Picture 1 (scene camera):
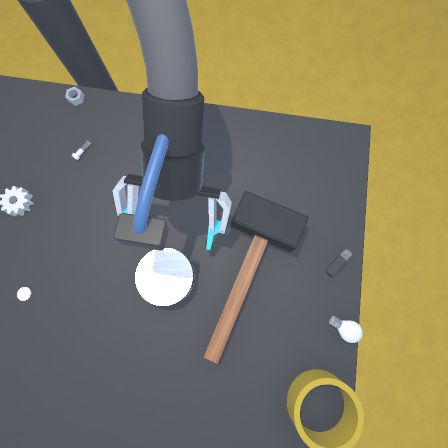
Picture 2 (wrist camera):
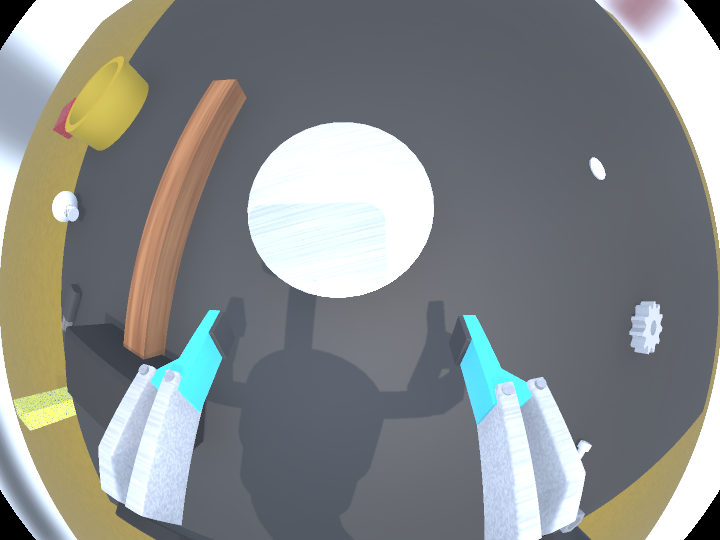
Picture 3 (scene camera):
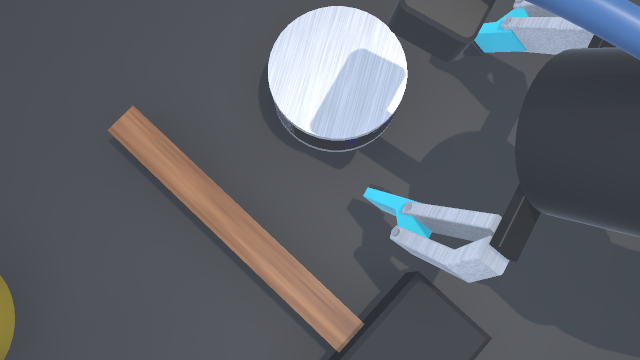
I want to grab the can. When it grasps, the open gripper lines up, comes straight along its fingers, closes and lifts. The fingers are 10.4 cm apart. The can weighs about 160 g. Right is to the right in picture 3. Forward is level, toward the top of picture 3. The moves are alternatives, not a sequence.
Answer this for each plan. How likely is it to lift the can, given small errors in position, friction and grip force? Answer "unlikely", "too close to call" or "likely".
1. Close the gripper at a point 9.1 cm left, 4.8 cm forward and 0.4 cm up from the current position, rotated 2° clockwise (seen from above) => unlikely
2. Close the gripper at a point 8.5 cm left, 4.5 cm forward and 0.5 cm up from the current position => unlikely
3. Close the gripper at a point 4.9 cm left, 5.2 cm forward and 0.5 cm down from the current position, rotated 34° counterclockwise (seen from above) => unlikely
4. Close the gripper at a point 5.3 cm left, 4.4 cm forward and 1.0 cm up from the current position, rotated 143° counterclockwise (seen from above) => unlikely
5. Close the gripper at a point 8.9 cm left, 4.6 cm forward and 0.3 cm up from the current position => unlikely
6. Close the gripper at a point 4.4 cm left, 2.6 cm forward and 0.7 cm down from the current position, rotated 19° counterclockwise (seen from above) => likely
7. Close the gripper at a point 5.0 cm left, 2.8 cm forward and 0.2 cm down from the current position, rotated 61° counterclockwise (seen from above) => likely
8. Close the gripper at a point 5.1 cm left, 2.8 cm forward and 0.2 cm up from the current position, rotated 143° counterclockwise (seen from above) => likely
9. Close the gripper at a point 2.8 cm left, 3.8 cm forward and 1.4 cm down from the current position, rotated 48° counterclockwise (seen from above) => too close to call
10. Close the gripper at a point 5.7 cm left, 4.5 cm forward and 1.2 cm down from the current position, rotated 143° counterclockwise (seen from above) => likely
